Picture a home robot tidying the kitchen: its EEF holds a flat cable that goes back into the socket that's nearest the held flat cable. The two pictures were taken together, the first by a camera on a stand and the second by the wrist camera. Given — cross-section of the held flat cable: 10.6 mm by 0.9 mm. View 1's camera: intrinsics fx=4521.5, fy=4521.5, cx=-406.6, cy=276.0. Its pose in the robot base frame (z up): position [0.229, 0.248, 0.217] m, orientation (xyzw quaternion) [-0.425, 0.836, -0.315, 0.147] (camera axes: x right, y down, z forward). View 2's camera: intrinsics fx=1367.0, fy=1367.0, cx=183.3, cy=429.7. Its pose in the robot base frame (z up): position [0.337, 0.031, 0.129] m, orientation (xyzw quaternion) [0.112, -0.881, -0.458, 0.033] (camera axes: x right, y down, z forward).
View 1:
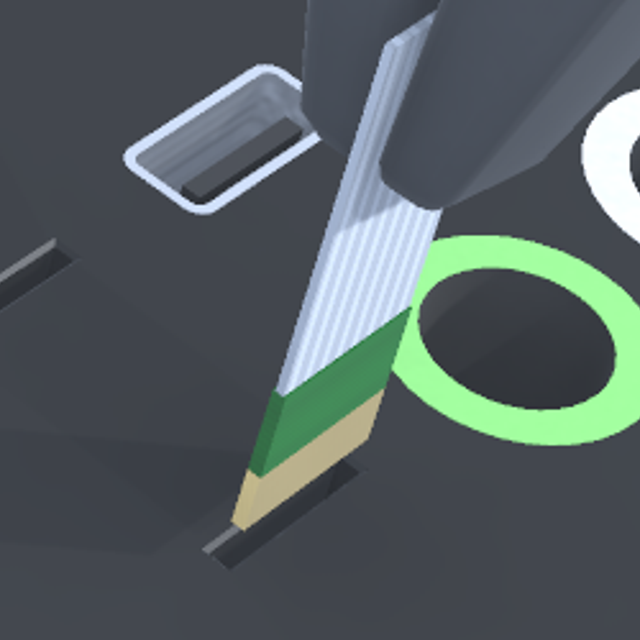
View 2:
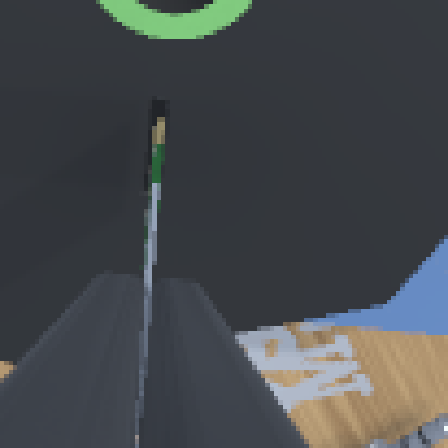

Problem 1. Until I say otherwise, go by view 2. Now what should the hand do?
It's lined up and straight, so push it straight in.
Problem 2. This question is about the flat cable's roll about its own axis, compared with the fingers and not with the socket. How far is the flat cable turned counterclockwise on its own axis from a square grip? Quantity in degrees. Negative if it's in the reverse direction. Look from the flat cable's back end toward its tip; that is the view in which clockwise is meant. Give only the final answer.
0
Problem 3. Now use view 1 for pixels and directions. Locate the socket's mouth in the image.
(286, 509)
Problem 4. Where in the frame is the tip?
(300, 479)
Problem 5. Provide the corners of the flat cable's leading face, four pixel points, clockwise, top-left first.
(231, 521), (355, 430), (367, 439), (243, 530)
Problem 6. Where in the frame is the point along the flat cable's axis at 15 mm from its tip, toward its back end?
(366, 278)
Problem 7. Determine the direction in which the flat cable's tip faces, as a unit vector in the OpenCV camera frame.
[-0.11, 0.71, 0.69]
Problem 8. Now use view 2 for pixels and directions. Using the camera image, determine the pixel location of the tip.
(155, 163)
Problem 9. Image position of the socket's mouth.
(154, 148)
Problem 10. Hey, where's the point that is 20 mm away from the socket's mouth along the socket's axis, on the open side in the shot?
(144, 279)
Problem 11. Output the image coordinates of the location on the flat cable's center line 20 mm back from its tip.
(146, 298)
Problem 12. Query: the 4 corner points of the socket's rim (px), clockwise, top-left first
(151, 100), (167, 101), (157, 193), (142, 192)
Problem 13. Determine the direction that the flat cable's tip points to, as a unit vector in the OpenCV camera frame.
[0.03, -0.74, 0.68]
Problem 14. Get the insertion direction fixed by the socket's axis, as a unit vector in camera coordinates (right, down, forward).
[0.03, -0.74, 0.68]
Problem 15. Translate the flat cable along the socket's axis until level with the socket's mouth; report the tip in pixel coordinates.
(157, 148)
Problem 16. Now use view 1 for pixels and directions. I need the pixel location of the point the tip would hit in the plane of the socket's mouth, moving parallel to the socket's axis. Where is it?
(289, 511)
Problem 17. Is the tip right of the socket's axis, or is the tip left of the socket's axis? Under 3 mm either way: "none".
none
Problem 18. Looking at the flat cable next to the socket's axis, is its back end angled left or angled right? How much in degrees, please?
0 deg
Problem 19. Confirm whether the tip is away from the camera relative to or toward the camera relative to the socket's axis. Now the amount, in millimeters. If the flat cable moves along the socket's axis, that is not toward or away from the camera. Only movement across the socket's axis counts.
0.1 mm toward
